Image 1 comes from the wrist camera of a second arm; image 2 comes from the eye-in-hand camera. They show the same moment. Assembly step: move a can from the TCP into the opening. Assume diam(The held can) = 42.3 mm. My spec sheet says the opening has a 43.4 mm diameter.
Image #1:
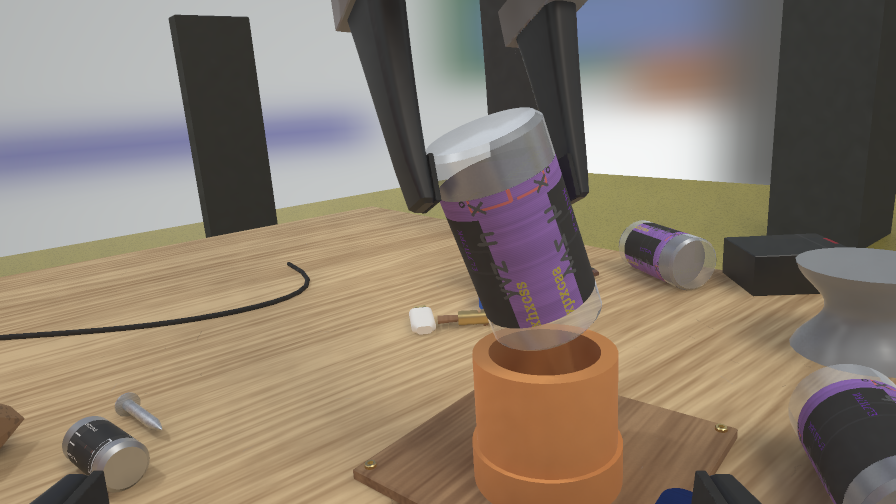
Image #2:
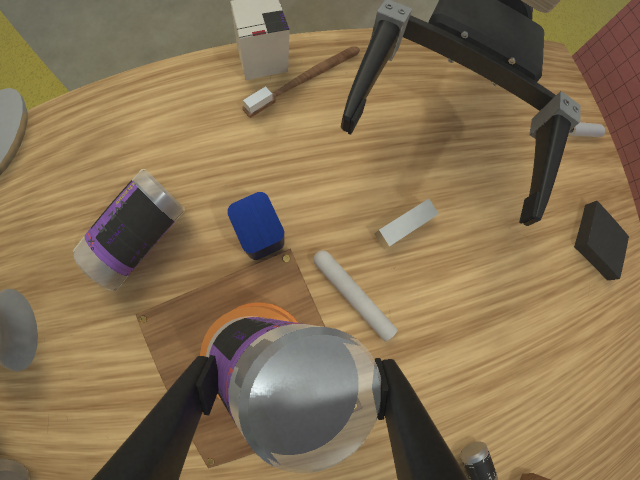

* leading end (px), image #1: (547, 319)
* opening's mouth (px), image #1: (543, 350)
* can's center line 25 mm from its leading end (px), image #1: (527, 263)
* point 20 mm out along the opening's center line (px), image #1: (542, 301)
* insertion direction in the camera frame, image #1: [0.06, 0.97, 0.25]
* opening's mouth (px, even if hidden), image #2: (253, 360)
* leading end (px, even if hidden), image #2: (250, 360)
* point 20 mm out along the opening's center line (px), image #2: (249, 368)
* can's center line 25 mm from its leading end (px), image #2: (264, 370)
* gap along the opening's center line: 14 mm
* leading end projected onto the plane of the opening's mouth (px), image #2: (252, 355)
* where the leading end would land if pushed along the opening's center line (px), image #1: (548, 352)
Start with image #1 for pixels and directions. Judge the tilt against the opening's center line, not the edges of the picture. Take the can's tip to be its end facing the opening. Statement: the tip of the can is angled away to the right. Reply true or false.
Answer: true
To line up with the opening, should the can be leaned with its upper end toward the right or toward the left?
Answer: Its upper end should be leaned toward the right.
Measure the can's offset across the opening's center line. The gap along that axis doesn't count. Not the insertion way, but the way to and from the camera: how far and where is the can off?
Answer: 2 mm too close to the camera
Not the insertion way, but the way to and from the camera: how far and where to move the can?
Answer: 2 mm farther from the camera
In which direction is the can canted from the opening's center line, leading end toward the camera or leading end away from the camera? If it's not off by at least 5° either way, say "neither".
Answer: away
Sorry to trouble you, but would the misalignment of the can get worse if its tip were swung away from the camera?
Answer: Yes
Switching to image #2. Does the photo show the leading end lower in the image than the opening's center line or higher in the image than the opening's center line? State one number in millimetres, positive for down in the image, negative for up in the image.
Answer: -3
